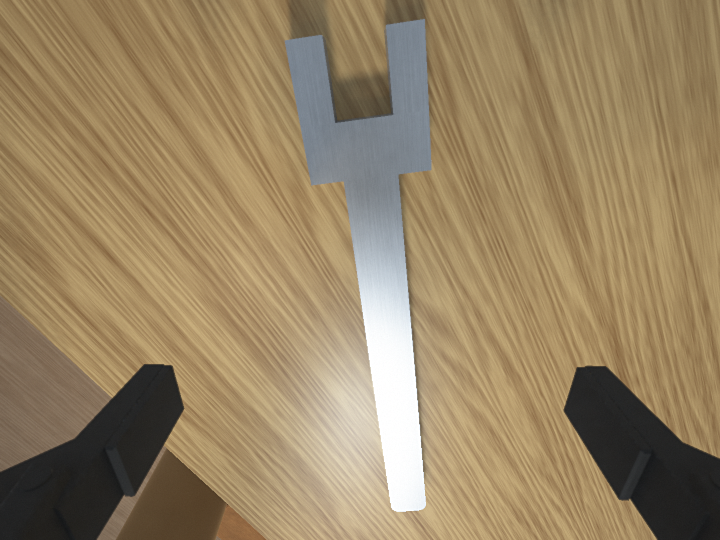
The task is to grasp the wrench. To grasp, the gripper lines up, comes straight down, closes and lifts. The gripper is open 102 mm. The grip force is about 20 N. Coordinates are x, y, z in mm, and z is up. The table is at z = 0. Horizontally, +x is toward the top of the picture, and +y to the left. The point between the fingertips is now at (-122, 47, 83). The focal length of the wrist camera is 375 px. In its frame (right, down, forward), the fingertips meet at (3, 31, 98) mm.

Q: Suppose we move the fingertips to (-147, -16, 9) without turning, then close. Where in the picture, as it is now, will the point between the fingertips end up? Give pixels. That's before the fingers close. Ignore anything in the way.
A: (505, 315)

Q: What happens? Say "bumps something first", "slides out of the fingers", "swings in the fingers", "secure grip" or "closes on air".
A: bumps something first
